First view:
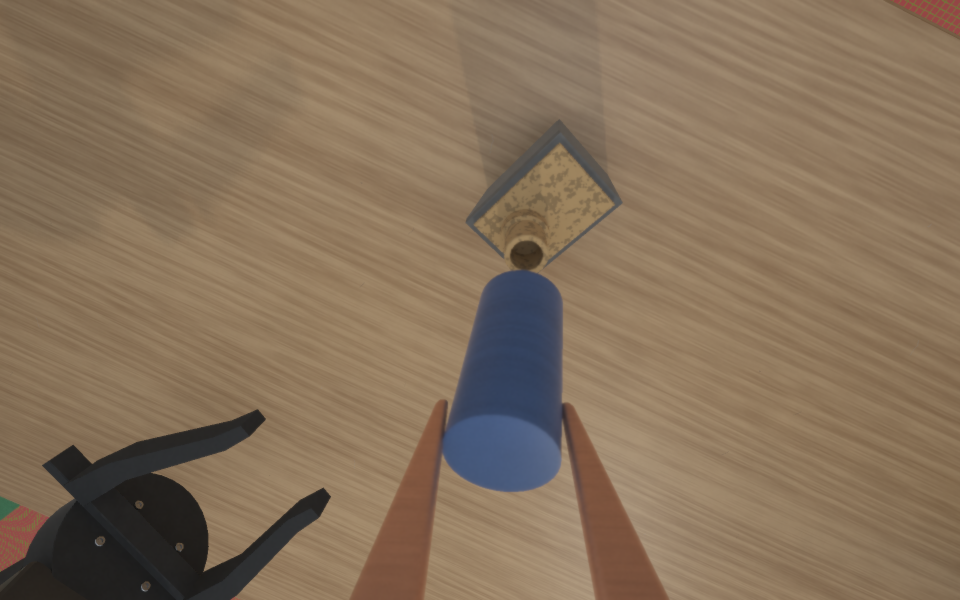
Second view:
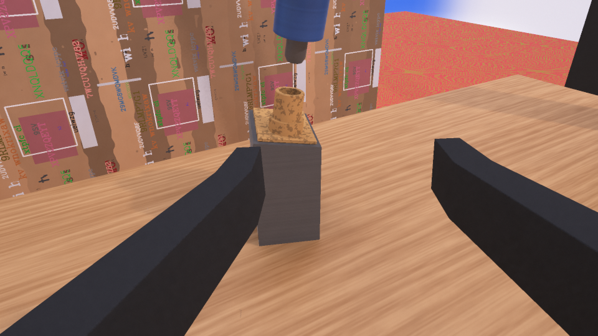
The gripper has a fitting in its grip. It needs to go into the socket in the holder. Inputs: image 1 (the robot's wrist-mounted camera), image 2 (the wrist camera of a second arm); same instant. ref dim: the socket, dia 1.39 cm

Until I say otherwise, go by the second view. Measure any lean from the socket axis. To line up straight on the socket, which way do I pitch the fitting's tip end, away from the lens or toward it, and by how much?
Toward the lens, 7°
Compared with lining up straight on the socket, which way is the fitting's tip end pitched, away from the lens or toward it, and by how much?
Away from the lens, 7°
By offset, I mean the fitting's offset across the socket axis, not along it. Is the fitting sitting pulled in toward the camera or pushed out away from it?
Pulled in toward the camera, 1.8 mm.
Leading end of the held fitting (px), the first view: (524,280)
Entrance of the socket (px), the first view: (526,255)
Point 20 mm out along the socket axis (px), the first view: (527,277)
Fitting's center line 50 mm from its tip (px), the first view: (512,368)
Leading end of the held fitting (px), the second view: (294,60)
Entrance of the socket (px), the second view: (290,91)
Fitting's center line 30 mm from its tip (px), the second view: (301,10)
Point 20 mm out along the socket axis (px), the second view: (293,59)
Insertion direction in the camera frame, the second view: [-0.13, 0.88, 0.46]
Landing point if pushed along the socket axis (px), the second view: (290,92)
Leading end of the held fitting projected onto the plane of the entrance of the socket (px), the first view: (523,258)
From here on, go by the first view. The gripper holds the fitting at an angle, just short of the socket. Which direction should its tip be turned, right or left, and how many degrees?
Left, 6 degrees
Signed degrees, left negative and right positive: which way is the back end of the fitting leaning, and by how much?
-6°
